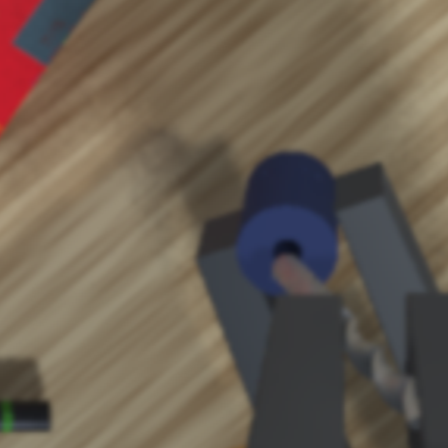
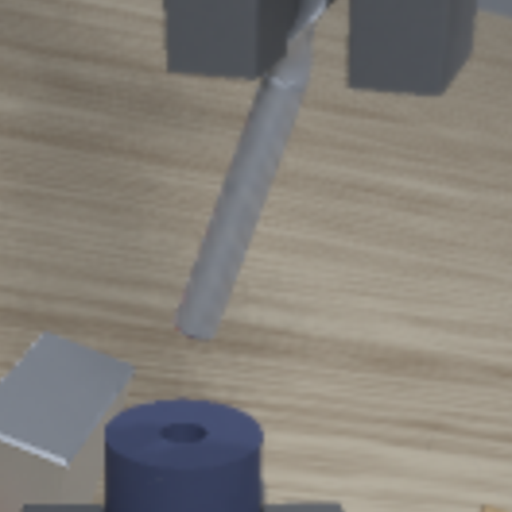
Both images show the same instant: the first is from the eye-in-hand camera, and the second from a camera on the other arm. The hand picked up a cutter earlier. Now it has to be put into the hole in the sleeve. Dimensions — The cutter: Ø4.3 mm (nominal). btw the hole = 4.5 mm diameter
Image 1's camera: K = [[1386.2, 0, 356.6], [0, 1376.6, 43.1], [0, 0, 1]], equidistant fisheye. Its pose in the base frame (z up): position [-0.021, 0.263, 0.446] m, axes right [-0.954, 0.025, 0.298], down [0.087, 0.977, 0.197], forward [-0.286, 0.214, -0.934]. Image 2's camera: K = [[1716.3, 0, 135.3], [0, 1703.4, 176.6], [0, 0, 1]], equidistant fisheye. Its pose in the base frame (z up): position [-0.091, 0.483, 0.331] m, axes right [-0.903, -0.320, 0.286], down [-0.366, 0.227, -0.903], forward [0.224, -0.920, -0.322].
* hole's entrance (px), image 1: (287, 252)
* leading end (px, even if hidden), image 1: (286, 268)
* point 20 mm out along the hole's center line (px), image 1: (283, 313)
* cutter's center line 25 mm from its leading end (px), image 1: (337, 322)
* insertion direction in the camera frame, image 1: [-0.02, -0.28, 0.96]
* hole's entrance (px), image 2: (183, 432)
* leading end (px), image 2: (192, 332)
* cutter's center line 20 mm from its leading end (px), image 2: (263, 139)
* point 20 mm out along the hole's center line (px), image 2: (185, 237)
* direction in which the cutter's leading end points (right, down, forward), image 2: [-0.31, 0.91, 0.26]
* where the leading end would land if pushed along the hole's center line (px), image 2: (191, 424)
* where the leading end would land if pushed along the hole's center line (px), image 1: (288, 240)
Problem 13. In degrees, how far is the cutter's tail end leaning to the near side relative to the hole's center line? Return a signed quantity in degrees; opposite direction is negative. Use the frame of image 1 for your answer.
9.6
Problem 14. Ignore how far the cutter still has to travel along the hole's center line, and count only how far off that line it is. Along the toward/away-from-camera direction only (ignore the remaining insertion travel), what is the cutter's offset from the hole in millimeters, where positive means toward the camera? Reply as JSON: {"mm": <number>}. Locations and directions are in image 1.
{"mm": 2}
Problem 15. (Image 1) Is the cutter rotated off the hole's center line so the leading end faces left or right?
left
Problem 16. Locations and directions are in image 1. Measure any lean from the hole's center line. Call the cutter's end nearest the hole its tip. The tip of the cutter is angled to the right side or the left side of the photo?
It is angled to the left side.
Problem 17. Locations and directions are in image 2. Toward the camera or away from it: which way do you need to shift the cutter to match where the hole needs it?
Toward
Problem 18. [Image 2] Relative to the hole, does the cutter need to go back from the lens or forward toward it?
Forward toward the lens, 2 mm.
